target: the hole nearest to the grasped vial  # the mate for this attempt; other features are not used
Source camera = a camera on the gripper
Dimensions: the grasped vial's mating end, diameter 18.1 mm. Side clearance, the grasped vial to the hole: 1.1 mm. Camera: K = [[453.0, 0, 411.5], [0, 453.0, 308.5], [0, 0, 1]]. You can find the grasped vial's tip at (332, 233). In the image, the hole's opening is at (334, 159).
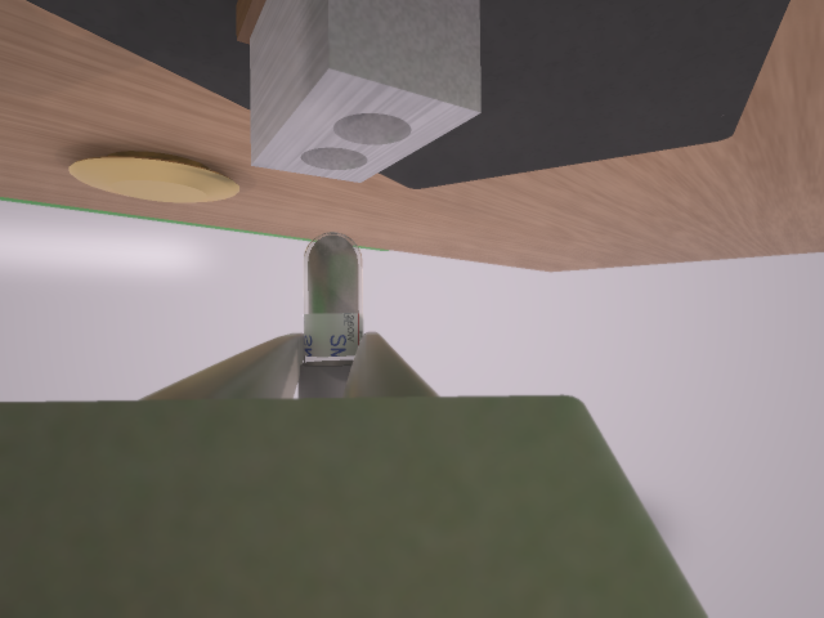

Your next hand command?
It's lined up and straight, so guide it straight in.
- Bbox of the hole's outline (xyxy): [300, 147, 367, 169]
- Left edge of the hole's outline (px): (300, 158)
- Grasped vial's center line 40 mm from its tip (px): (334, 362)
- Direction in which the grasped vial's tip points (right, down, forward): [-0.02, -1.00, 0.03]
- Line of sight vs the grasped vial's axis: 78.8°
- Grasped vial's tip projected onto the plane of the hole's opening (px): (332, 159)
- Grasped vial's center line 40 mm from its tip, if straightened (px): (334, 362)
